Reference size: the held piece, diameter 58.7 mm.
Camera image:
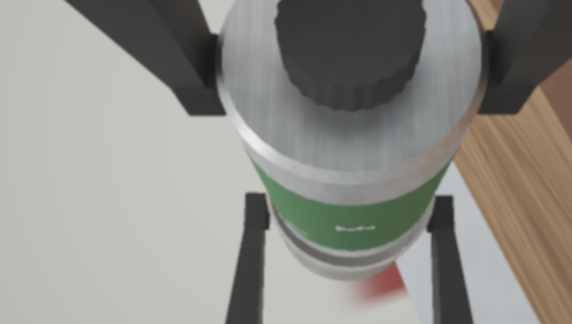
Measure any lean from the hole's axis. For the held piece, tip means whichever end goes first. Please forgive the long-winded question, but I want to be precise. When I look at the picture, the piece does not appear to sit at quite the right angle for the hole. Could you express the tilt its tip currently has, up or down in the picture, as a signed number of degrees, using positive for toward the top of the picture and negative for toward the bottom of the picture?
-2.9°
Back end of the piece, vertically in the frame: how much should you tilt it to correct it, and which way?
2.9°, down
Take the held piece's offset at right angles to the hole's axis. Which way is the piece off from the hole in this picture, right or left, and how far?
Left, 1.1 mm
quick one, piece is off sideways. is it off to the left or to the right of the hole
to the left
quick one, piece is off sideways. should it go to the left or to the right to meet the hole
to the right
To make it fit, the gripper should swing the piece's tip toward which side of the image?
Left
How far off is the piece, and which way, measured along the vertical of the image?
4.0 mm toward the bottom
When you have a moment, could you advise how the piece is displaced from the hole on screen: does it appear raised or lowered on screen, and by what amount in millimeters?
Lowered, 4.0 mm
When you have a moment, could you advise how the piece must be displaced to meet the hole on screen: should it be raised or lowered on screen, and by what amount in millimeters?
Raised, 4.0 mm
